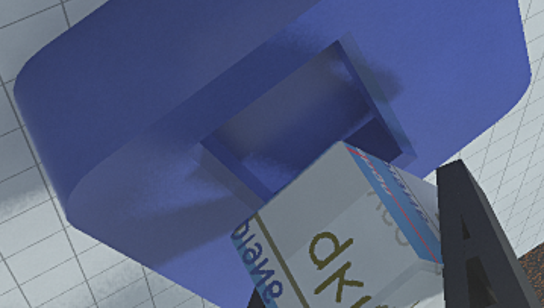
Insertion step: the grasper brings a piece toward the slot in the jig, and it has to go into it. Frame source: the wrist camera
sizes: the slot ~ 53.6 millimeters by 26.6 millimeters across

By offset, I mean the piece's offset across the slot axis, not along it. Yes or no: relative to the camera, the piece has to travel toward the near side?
No
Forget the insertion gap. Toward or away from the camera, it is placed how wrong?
Too much toward the camera
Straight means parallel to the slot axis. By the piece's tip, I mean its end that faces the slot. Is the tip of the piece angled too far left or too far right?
Too far right
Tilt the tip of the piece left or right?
Left
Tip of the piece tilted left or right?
Right
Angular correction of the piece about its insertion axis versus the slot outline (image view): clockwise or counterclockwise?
clockwise
